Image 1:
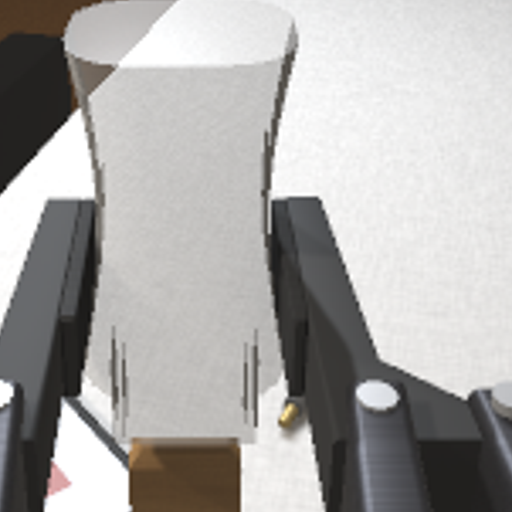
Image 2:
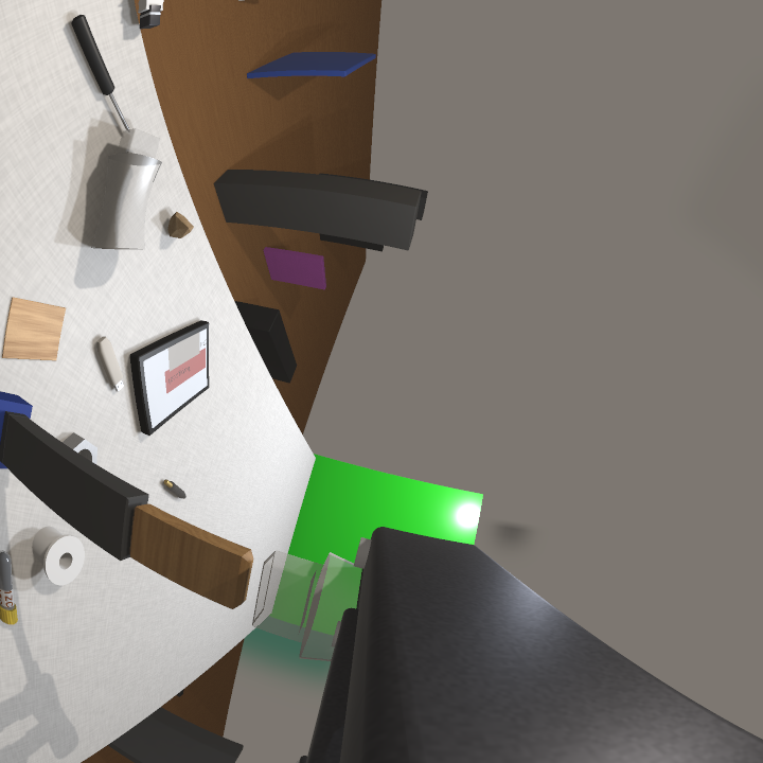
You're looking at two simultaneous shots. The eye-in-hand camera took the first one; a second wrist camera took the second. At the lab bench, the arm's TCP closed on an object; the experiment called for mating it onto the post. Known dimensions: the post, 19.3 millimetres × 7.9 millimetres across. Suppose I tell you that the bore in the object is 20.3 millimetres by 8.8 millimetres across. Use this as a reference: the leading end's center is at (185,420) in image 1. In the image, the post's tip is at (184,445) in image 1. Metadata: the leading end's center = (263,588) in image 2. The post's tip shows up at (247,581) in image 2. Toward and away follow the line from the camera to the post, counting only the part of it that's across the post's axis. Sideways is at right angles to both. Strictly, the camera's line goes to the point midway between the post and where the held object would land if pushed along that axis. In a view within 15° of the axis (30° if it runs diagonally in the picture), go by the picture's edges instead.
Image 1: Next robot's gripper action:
It's lined up and straight, so push it straight on.
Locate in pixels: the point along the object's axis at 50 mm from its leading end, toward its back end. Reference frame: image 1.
(182,158)
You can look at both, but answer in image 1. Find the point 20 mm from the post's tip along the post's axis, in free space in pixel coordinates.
(184,350)
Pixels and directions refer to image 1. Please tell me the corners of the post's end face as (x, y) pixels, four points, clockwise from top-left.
(140,437), (228,436), (229,452), (140,453)
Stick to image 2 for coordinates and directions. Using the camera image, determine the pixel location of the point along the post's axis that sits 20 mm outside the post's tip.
(310,603)
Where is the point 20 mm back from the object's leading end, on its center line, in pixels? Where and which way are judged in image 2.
(327,608)
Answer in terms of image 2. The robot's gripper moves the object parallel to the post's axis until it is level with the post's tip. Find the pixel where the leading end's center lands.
(247,582)
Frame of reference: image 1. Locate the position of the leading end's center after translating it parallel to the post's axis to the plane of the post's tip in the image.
(185,444)
